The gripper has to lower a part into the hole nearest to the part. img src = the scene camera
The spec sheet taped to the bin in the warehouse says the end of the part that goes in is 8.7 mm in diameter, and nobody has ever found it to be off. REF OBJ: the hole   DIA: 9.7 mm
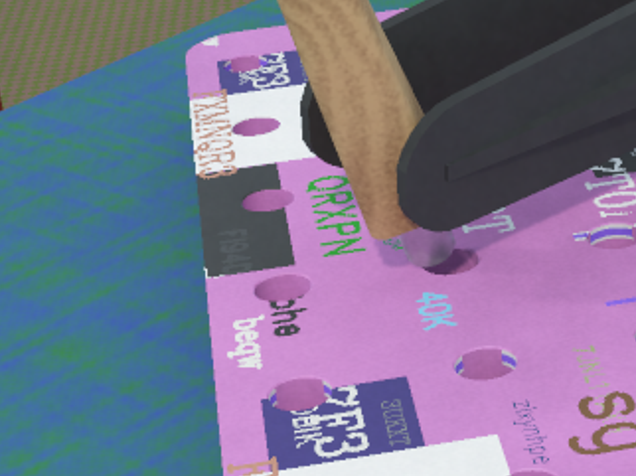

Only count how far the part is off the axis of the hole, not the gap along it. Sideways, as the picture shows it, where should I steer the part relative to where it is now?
Further right

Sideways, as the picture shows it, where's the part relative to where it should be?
Too far left

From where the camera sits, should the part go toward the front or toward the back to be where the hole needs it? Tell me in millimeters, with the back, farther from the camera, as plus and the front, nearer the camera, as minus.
-1 mm

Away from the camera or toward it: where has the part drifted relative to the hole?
Away from it

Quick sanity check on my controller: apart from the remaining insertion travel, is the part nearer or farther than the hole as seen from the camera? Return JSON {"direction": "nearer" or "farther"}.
{"direction": "farther"}

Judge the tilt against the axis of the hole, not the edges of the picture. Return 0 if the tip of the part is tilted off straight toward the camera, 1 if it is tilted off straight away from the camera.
1

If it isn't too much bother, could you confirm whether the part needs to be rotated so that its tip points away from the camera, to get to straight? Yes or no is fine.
No

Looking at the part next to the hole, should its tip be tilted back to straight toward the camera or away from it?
Its tip should be tilted back toward the camera.

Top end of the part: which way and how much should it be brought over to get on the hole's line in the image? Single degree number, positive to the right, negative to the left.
13°

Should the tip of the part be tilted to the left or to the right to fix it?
The tip should be tilted to the left.
